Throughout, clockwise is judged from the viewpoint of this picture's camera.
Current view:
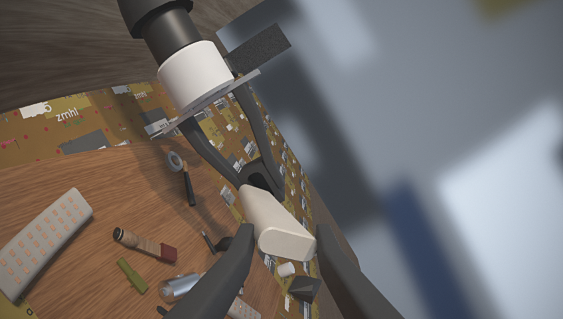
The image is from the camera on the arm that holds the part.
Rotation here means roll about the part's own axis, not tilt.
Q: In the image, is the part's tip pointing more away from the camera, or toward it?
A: away
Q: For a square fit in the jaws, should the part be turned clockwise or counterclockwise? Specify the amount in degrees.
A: 20° counterclockwise
